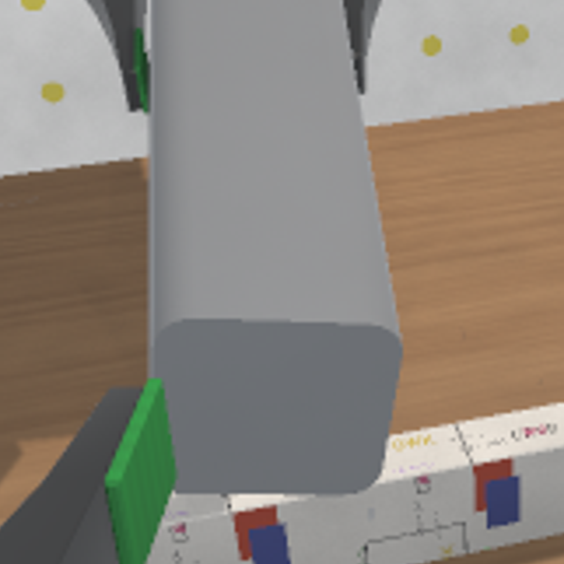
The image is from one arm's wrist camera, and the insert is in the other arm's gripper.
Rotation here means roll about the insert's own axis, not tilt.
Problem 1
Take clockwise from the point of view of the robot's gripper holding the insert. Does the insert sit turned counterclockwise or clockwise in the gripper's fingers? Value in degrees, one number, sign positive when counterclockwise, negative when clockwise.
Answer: 10

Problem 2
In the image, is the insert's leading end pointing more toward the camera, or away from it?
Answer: Toward

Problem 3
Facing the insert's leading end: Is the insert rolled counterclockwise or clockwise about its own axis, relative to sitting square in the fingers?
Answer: Clockwise
